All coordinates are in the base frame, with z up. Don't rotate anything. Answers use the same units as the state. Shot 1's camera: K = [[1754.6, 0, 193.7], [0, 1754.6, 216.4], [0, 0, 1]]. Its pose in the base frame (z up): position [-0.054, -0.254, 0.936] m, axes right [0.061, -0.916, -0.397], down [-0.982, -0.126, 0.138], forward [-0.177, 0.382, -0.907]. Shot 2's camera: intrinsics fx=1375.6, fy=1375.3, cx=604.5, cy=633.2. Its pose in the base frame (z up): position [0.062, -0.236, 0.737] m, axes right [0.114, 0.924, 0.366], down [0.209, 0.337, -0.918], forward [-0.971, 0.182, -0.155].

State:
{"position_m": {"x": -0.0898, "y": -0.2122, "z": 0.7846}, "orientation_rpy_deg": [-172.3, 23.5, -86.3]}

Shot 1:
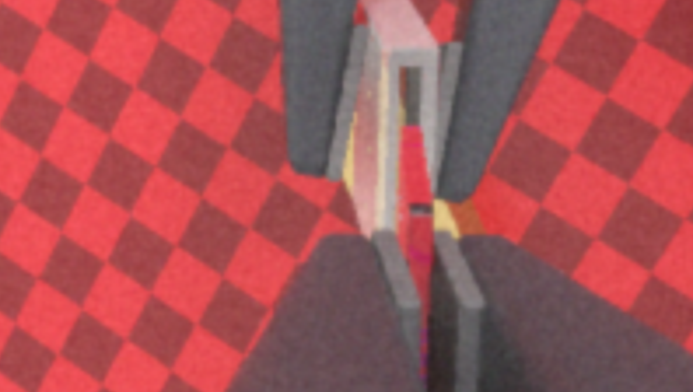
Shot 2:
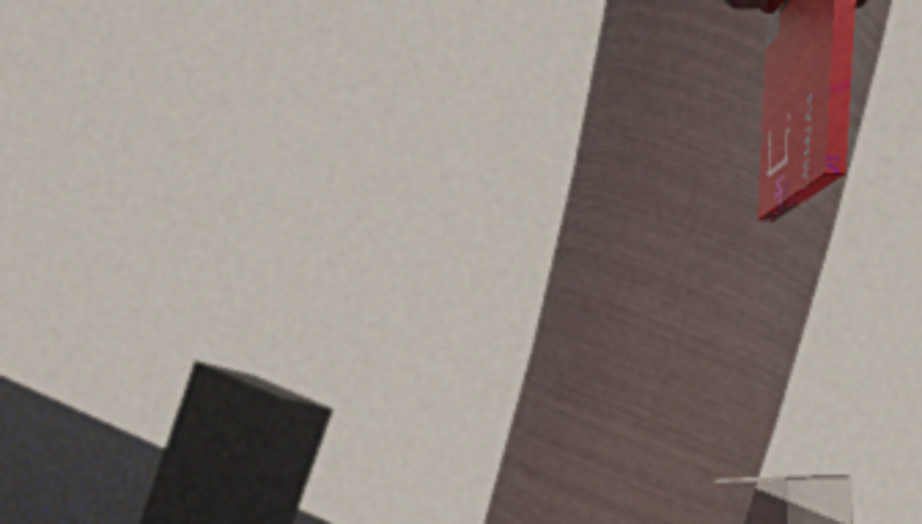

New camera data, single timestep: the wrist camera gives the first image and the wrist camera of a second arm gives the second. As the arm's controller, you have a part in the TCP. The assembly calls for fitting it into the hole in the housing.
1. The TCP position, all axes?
{"x": -0.0898, "y": -0.2122, "z": 0.7846}
